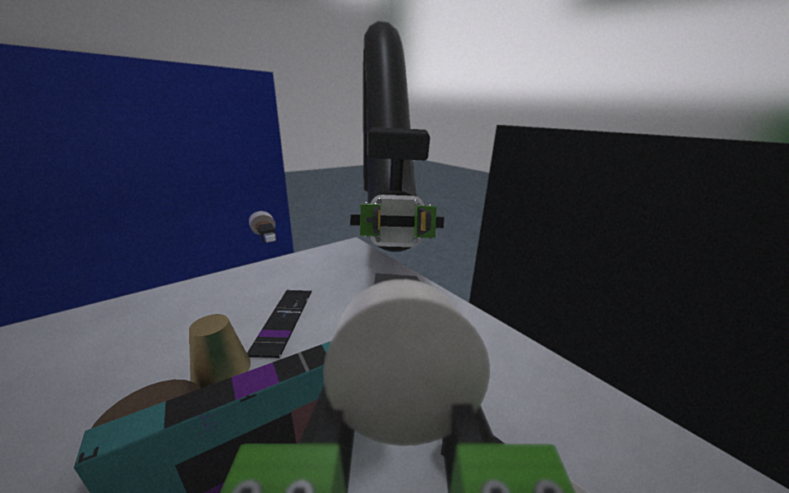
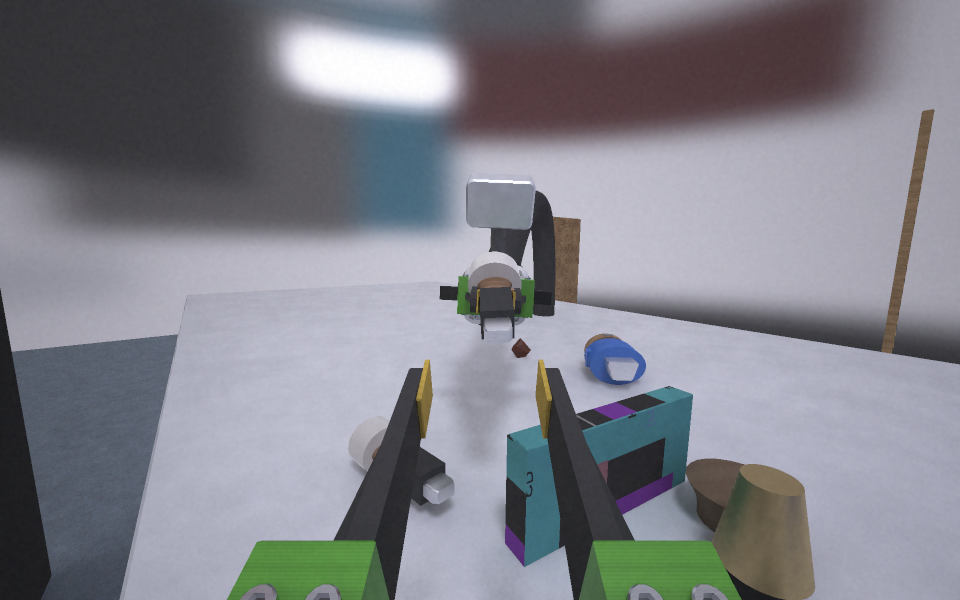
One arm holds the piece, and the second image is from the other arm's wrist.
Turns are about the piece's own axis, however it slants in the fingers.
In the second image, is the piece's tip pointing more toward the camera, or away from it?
Toward
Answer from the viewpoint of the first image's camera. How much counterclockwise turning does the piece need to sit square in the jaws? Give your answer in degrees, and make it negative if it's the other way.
4
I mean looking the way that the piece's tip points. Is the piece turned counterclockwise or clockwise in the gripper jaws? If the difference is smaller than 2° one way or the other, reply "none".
Clockwise
